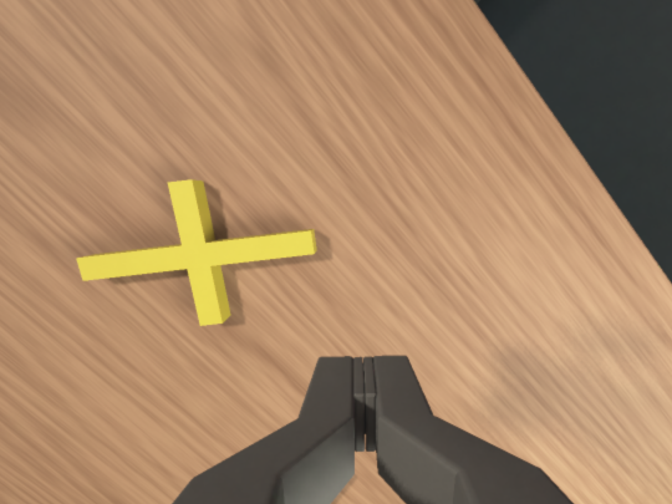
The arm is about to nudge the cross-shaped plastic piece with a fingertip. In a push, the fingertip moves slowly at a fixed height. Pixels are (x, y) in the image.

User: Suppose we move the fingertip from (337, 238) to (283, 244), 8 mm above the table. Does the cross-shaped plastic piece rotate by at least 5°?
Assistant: No.
